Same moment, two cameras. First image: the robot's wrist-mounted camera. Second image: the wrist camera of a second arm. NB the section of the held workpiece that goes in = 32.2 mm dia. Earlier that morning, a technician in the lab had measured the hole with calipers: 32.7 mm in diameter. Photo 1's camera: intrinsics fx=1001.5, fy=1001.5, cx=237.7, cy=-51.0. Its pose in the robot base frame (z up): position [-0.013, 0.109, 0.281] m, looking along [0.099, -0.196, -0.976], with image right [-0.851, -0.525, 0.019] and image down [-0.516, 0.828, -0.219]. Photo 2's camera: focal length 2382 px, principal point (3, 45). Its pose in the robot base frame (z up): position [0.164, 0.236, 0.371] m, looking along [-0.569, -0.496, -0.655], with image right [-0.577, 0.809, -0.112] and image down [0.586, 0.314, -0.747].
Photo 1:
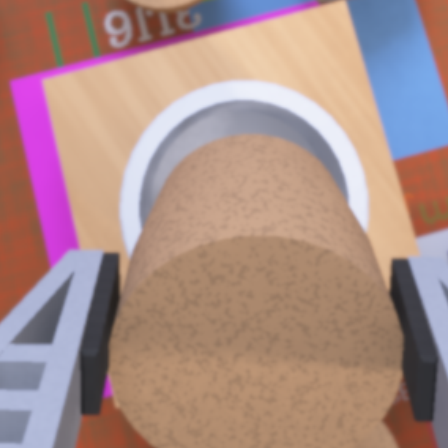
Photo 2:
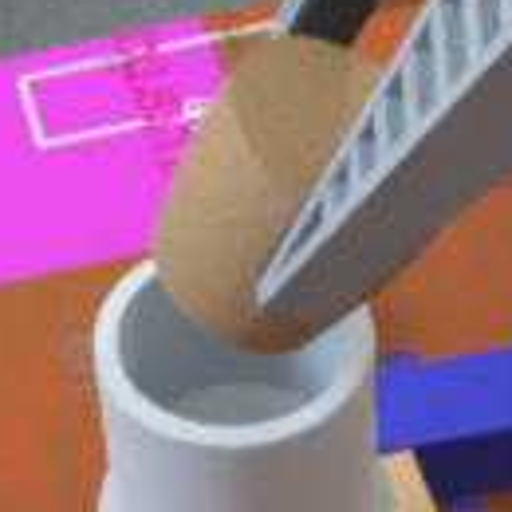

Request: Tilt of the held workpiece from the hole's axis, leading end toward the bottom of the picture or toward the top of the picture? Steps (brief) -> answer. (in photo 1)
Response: Leading end at (249, 216)
20 mm back along its center line: (253, 308)
If it were straight, that would be at (254, 223)
The difference has a component of 87.2 px toward the bottom of the picture
At about 8.45 px/mm, that's 87.2 / 8.45 = 10.3 mm
Its tail end leans asin(10.3 / 20) = 31° that way, so its leading end points toward the top of the picture
Answer: up
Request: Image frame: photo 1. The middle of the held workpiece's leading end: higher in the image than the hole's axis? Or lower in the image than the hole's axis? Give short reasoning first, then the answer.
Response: Leading end at (249, 216), hole at (244, 205)
Gap along the axis ≈ 11.8 mm
Pushed straight in, it lands at (247, 213)
Its miss has a component of 7.8 px toward the bottom of the picture
Scale that way ≈ 6.69 px/mm
Offset = 7.8 / 6.69 = 1.2 mm
Answer: lower
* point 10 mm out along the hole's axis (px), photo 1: (246, 207)
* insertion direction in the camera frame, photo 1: [-0.02, 0.22, 0.98]
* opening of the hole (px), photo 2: (233, 334)
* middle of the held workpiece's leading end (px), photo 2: (237, 274)
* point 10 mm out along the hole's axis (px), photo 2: (229, 285)
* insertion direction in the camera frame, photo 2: [0.11, 0.75, 0.66]
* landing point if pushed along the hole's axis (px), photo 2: (241, 332)
